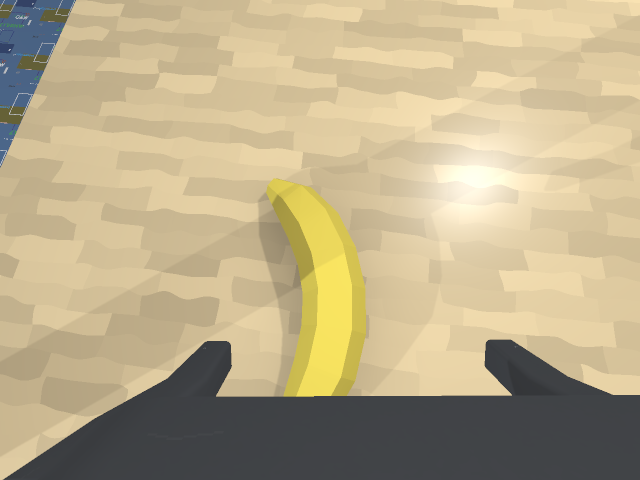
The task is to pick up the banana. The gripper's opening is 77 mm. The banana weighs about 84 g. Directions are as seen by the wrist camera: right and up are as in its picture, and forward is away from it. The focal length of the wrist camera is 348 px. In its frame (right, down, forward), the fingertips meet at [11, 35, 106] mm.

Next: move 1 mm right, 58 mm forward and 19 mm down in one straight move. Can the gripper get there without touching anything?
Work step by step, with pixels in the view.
Path of the gripper's tip: [357, 355] to [345, 354]
Height above the table: 91 mm to 29 mm
Nothing is in the way.
Answer: Yes.
